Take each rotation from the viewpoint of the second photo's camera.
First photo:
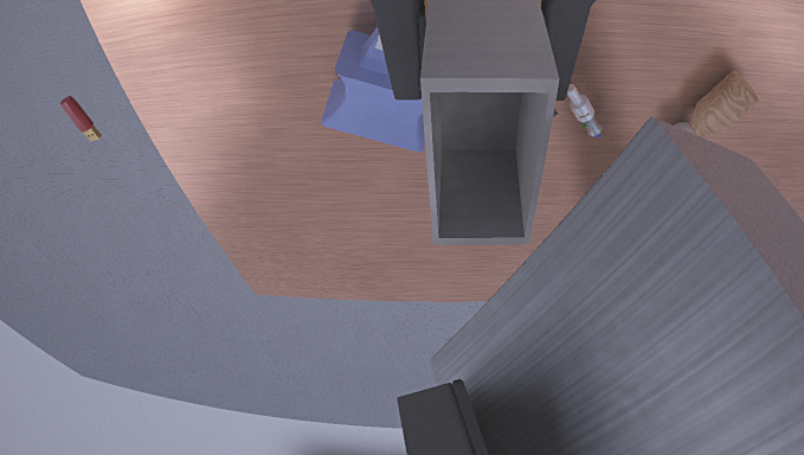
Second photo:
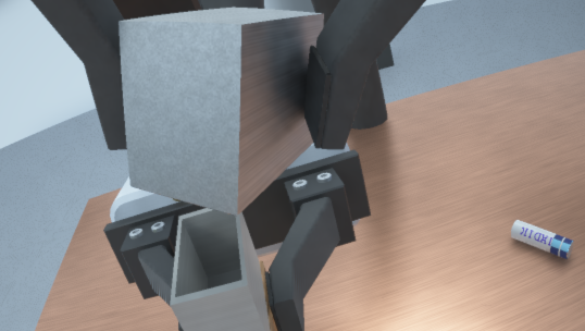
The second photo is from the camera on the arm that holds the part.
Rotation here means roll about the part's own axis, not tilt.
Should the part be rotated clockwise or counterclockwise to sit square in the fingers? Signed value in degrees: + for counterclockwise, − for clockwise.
30
